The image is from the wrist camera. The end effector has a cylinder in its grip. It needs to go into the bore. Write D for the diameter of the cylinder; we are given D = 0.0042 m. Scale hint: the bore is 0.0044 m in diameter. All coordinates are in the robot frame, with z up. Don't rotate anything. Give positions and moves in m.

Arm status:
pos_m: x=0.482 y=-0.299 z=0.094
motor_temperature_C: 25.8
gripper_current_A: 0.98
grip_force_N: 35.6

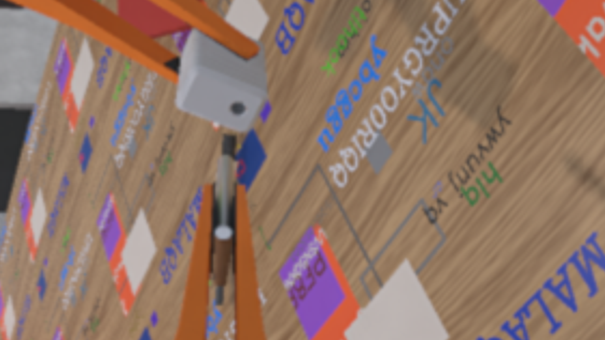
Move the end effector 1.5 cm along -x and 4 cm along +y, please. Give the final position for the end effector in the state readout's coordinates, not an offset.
x=0.467 y=-0.259 z=0.094
